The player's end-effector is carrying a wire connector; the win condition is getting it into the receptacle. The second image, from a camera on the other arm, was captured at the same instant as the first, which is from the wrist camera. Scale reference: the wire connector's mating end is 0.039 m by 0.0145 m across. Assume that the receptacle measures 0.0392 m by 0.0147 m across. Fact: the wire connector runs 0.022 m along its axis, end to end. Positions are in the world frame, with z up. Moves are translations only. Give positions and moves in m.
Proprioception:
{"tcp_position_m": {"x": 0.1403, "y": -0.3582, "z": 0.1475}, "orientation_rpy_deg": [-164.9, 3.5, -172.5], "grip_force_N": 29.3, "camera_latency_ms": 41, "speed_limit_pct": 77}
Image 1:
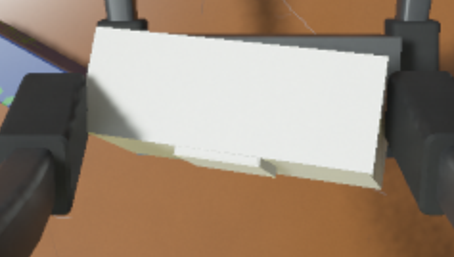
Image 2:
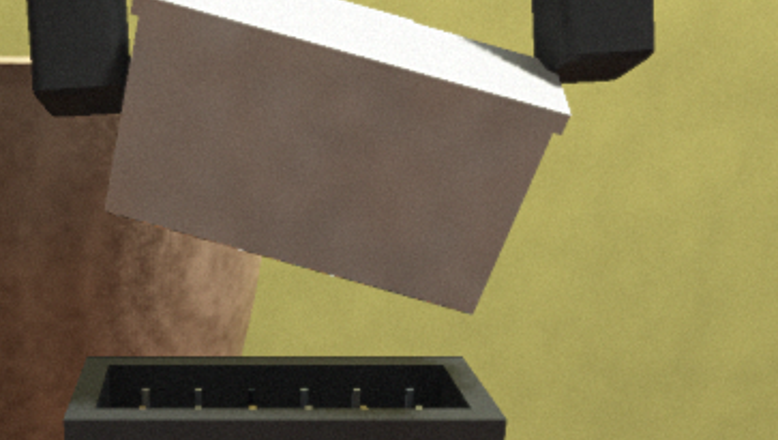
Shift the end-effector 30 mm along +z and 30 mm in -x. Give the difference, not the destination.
{"x": -0.0300, "y": 0.0000, "z": 0.0300}
